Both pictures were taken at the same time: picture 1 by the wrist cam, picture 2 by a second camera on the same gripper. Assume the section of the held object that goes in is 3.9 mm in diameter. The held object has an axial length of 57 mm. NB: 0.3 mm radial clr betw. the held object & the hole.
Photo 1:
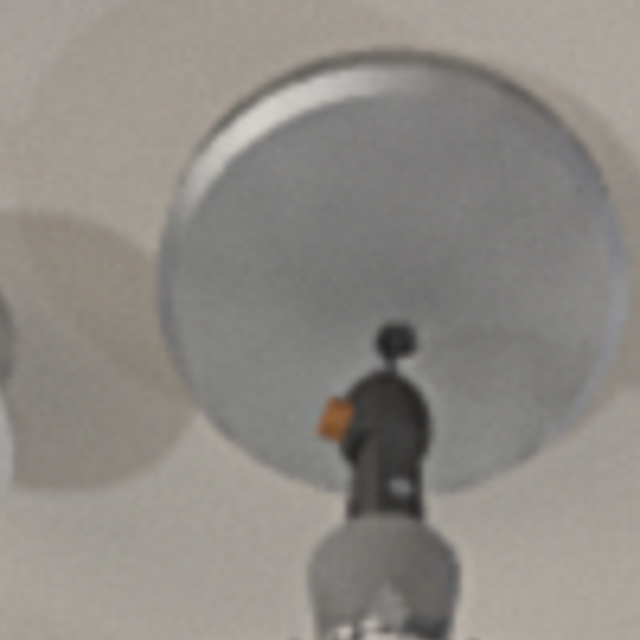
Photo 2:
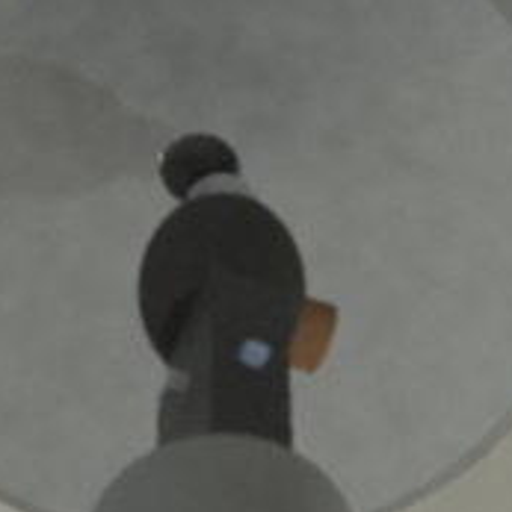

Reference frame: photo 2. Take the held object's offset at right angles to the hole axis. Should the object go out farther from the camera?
Yes
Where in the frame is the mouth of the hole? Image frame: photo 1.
(397, 343)
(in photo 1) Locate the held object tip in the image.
(383, 377)
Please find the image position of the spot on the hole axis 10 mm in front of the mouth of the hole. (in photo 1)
(397, 390)
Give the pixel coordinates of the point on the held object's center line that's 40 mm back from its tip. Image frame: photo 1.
(383, 627)
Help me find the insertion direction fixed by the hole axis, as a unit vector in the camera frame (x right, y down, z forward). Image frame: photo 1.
[0.00, -0.45, 0.89]
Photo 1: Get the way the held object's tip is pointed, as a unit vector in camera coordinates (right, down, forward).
[0.00, -0.45, 0.89]
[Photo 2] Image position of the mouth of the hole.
(199, 170)
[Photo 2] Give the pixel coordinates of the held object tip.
(221, 204)
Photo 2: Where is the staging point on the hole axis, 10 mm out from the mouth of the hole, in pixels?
(197, 252)
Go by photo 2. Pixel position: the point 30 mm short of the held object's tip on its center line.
(221, 501)
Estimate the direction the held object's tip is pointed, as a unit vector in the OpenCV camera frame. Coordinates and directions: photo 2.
[0.00, -0.45, 0.89]
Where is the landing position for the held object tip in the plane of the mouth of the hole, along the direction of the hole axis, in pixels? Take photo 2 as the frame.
(221, 158)
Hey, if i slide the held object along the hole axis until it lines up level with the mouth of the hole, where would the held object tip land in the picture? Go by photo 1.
(383, 350)
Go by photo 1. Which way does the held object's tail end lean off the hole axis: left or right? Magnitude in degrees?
0°
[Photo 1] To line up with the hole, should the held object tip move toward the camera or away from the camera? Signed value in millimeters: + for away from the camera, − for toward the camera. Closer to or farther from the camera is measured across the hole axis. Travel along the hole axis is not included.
-0.7
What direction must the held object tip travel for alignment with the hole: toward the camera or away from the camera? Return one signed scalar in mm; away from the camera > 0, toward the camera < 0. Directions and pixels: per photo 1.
-0.7
